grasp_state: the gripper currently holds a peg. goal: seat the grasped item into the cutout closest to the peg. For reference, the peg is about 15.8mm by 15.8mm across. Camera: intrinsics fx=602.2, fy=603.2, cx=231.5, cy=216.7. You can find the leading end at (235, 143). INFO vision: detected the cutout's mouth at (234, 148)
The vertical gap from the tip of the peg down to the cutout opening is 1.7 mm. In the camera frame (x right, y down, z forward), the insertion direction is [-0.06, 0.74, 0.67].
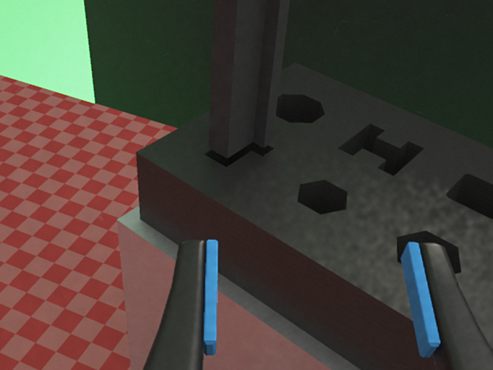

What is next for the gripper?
It's lined up and straight, so guide it straight in.
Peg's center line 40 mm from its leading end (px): (244, 13)
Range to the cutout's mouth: 18.2 cm
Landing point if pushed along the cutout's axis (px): (234, 148)
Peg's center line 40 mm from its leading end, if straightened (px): (244, 13)
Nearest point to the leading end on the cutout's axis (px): (234, 143)
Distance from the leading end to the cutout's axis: 0 mm
